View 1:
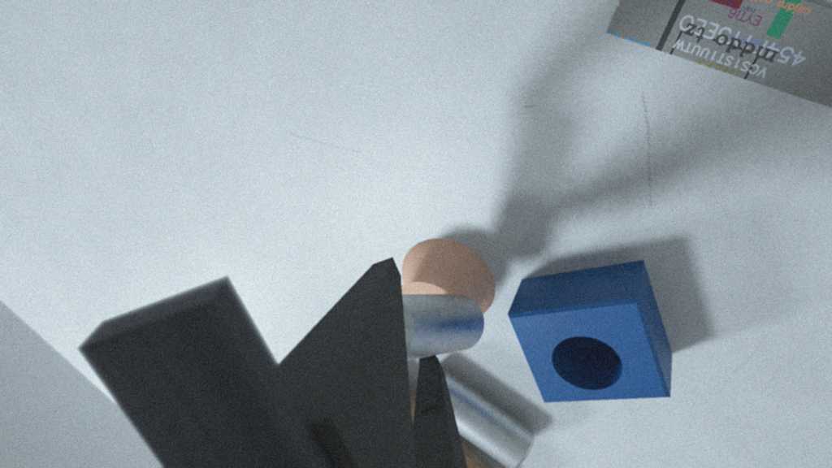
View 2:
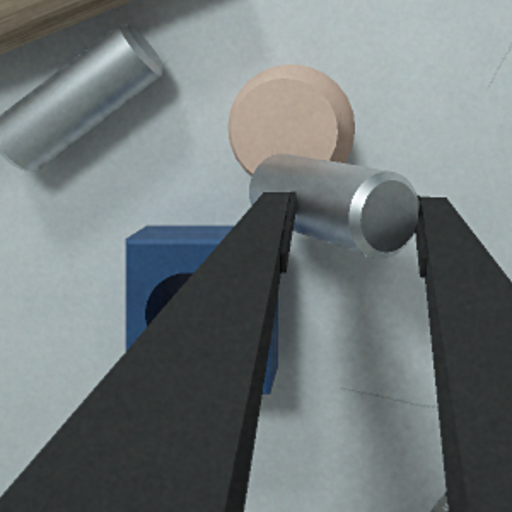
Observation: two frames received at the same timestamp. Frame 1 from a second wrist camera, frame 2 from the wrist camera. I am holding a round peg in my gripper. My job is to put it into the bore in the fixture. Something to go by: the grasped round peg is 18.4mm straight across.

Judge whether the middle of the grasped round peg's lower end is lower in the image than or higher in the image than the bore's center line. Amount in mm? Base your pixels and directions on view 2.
higher, 34.2 mm

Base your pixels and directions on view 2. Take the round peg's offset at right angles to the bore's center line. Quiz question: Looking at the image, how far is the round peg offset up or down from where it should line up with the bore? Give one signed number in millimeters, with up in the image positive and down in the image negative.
+34.2 mm

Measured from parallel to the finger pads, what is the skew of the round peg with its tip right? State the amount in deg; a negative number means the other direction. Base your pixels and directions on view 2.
-34.6

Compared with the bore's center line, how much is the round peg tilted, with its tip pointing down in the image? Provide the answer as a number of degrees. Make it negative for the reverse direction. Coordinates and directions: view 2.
-1.2

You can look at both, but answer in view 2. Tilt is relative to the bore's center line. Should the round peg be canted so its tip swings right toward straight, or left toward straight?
Right

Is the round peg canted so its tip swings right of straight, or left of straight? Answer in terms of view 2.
Left

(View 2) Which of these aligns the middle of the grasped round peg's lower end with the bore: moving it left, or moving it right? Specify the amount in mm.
left, 24.7 mm

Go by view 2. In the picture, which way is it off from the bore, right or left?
right
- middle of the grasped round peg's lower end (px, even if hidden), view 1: (460, 322)
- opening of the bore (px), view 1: (586, 363)
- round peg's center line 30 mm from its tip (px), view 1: (415, 326)
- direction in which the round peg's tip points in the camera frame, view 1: [0.51, 0.08, 0.86]
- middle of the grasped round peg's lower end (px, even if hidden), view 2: (277, 188)
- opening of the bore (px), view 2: (186, 314)
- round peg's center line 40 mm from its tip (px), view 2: (367, 210)
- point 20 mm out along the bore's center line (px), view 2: (168, 338)
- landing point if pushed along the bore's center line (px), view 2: (279, 186)
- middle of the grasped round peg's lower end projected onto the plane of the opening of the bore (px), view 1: (464, 314)

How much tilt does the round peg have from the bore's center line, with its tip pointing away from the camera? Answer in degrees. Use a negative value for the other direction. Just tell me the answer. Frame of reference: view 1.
30.4
